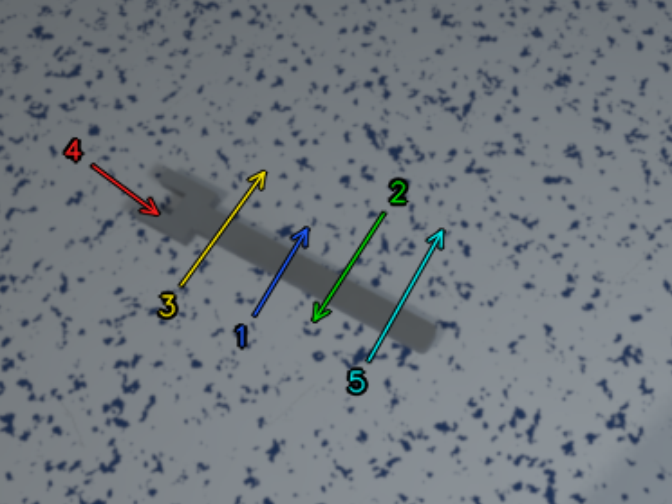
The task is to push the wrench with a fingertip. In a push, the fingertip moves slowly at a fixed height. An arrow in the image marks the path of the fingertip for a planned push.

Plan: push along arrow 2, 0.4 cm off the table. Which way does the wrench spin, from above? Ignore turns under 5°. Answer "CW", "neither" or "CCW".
CW
